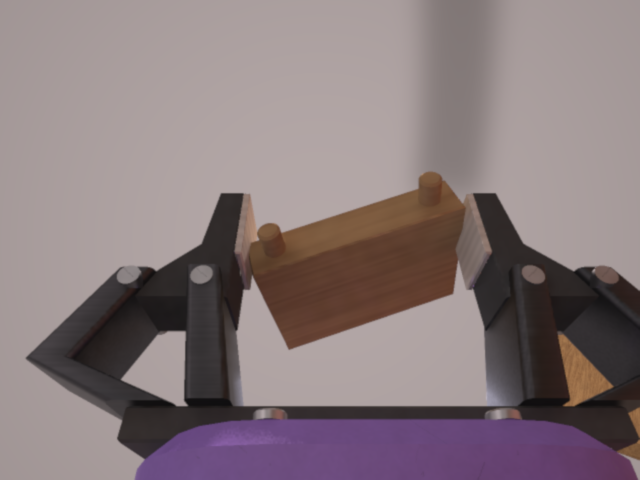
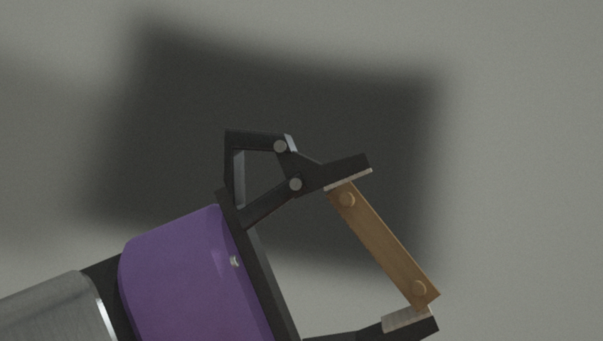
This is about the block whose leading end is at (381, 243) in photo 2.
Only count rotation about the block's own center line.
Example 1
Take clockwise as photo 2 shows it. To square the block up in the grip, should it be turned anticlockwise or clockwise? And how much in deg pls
15.8 degrees clockwise
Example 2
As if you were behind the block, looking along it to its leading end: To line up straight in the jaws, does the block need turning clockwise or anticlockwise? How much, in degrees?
15.8 degrees anticlockwise
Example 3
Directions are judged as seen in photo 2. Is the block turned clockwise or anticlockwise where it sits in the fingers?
Anticlockwise
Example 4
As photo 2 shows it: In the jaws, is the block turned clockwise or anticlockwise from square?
Anticlockwise
